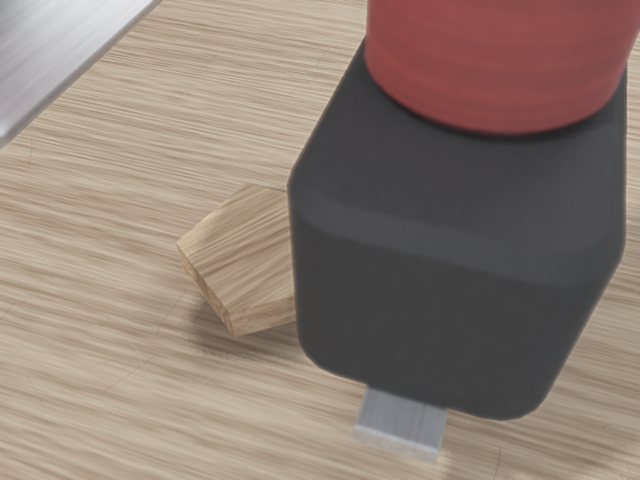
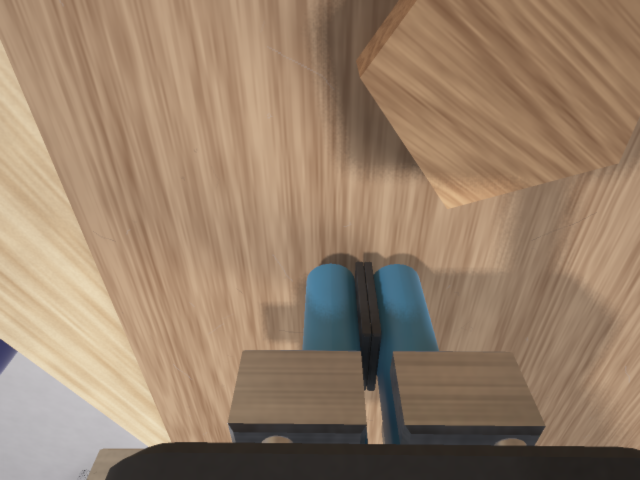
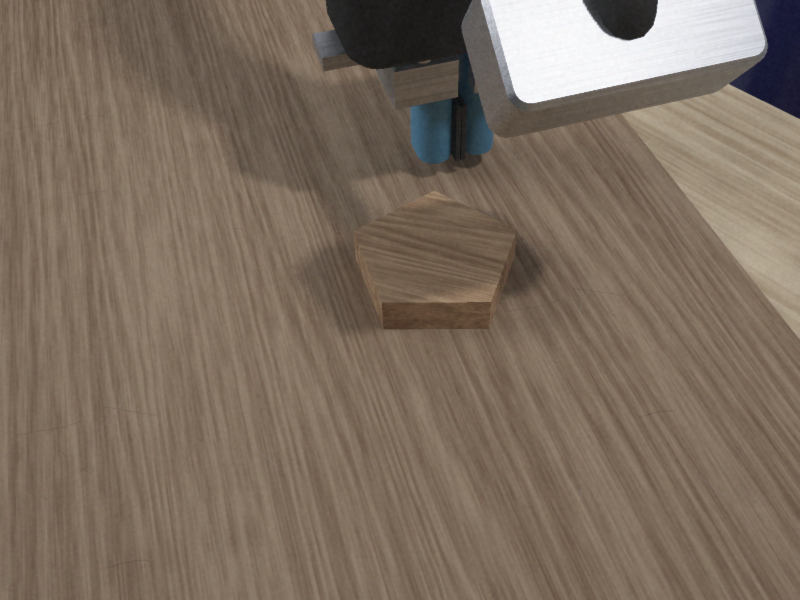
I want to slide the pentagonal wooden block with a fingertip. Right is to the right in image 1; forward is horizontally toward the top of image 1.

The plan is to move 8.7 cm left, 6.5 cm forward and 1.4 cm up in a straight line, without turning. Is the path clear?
No
